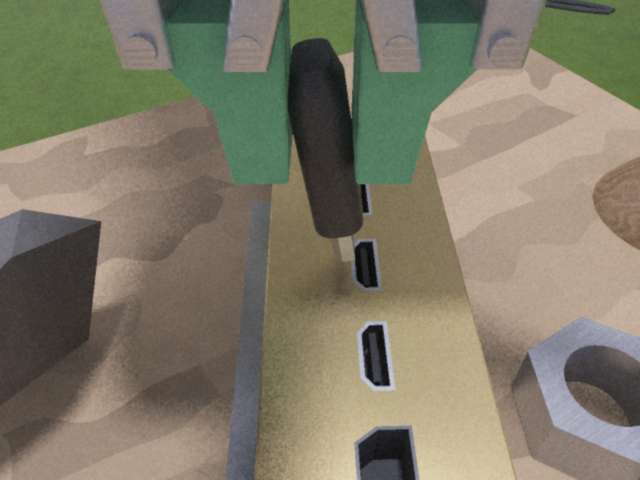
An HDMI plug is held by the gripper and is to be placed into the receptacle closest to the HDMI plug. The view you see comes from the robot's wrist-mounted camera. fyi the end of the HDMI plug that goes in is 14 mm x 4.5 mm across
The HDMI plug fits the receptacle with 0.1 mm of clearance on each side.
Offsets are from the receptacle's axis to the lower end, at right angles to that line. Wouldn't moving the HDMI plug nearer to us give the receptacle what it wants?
Yes
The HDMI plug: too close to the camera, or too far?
Too far
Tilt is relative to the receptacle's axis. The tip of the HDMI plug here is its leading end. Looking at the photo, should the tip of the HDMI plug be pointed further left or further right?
It should be pointed further left.
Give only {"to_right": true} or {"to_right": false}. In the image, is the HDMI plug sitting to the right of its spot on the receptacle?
{"to_right": false}
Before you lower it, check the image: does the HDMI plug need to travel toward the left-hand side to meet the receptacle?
No
